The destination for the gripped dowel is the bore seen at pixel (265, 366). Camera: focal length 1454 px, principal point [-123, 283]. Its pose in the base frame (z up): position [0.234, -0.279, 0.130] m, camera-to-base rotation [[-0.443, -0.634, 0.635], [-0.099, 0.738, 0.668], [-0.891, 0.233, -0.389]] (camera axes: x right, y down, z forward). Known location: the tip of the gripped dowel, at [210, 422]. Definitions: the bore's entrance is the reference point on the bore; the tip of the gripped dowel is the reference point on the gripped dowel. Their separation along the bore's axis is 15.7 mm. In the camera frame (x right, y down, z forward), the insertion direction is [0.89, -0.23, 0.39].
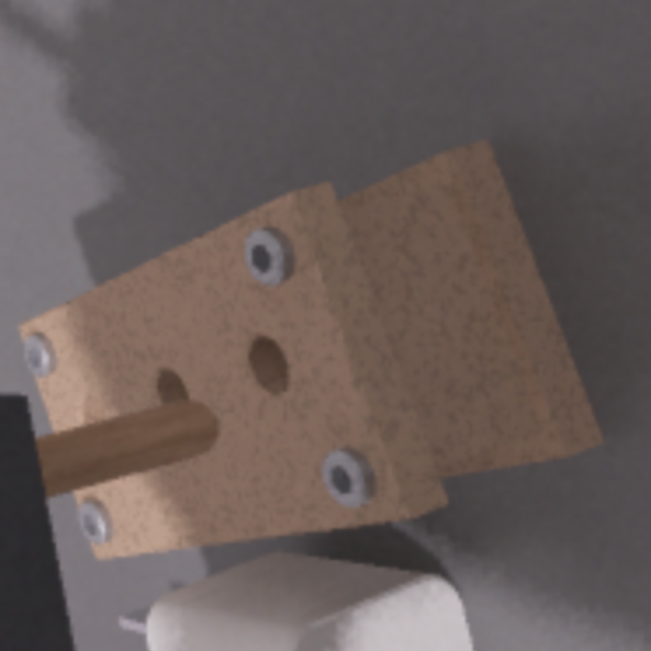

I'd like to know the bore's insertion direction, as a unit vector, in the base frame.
[0.00, 0.00, -1.00]
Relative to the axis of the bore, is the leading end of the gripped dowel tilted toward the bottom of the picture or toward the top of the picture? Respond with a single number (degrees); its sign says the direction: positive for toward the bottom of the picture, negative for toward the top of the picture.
3
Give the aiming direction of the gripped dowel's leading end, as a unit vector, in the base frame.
[0.03, 0.13, -0.99]
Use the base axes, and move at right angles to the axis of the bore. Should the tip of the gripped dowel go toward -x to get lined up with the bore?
No
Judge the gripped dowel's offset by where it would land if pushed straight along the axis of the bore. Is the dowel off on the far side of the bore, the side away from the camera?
No
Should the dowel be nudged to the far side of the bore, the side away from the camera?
Yes
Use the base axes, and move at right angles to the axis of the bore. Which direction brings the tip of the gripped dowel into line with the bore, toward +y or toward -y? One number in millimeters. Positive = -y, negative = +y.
-6
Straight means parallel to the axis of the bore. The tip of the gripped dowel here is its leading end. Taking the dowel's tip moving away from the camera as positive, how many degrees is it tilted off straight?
7°
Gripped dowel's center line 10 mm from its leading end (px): [135, 442]
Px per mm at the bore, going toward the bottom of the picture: 8.9
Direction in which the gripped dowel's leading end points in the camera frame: [0.86, -0.15, 0.49]
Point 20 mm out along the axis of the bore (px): [119, 413]
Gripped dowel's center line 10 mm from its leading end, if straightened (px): [130, 450]
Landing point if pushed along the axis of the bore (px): [328, 383]
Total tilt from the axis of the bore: 8°
